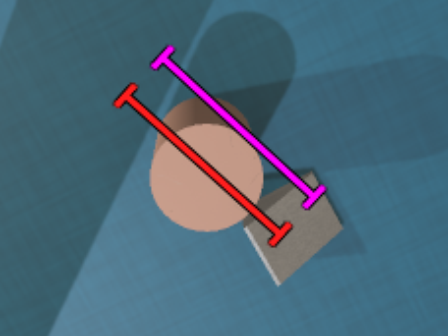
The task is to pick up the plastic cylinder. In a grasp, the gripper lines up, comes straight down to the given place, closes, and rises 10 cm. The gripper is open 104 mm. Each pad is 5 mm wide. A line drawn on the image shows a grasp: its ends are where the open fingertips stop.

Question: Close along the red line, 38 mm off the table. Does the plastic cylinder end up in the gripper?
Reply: Yes
